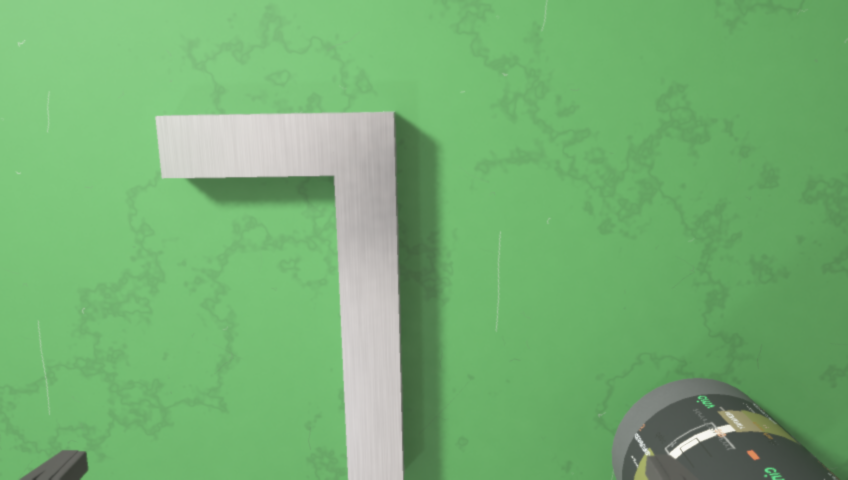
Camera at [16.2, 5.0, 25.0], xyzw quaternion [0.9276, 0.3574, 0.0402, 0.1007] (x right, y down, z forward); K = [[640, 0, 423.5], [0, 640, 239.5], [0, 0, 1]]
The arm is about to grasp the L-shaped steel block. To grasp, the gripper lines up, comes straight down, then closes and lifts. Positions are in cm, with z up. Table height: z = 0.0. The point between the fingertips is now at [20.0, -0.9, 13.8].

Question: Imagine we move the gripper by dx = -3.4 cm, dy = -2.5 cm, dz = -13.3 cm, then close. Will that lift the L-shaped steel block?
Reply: Yes

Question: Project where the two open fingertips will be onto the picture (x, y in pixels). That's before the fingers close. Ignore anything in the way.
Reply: [152, 263] and [425, 266]
